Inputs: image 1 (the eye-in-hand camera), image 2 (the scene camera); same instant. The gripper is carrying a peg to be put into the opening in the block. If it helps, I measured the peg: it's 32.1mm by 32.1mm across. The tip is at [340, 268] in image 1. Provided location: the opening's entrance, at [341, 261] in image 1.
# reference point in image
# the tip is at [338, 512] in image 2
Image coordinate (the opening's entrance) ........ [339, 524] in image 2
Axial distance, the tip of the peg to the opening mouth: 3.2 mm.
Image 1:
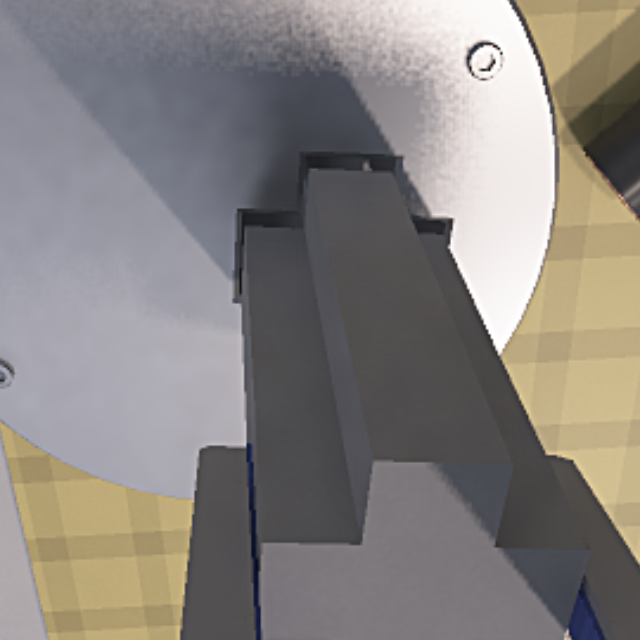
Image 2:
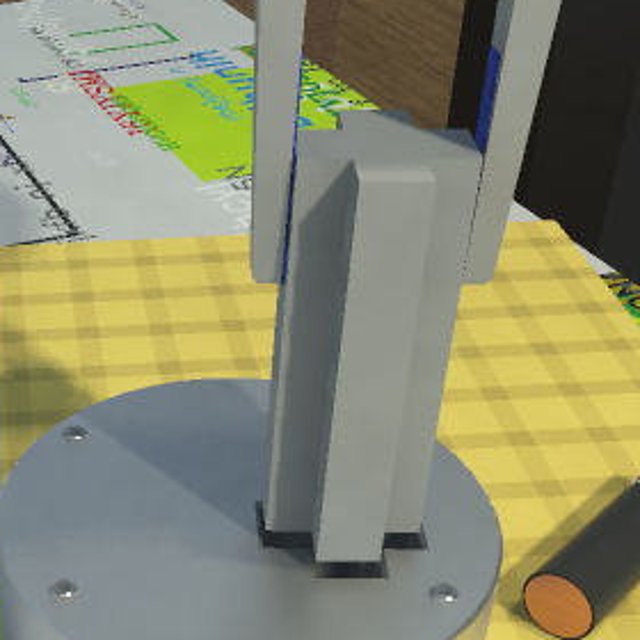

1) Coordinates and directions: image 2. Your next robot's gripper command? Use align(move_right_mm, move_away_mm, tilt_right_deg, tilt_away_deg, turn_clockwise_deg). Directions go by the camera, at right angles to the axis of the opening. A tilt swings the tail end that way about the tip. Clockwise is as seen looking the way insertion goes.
align(0.4, 0.1, 0, 0, 0)

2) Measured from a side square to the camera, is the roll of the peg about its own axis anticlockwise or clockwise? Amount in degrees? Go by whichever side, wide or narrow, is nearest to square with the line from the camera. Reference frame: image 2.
11 deg anticlockwise
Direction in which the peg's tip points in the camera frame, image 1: [-0.03, -0.59, 0.81]
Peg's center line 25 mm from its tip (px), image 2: [350, 415]
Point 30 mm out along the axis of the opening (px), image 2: [353, 408]
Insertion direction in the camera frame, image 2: [0.01, 0.80, 0.60]
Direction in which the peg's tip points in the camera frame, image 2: [0.01, 0.80, 0.60]
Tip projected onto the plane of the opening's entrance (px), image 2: [337, 524]
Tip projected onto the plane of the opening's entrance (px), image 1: [338, 260]
